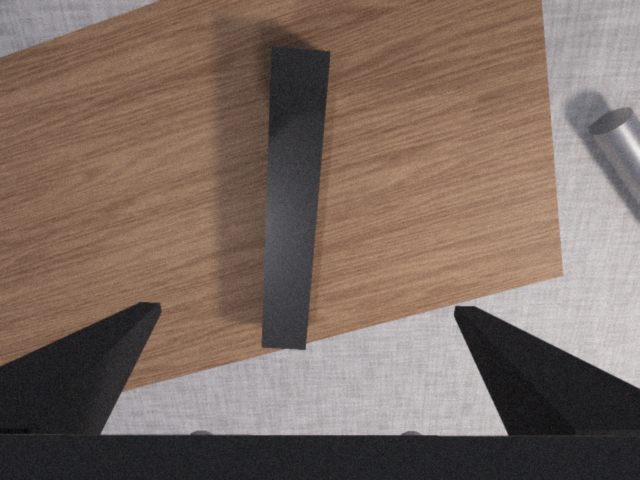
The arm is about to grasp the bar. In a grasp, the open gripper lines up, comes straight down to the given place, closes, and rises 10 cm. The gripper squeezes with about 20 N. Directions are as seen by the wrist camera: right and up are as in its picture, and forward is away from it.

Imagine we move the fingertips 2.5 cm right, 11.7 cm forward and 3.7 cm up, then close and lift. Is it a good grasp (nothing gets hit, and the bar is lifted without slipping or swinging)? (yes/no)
no

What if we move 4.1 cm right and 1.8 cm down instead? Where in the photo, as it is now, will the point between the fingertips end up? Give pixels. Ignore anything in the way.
(432, 363)
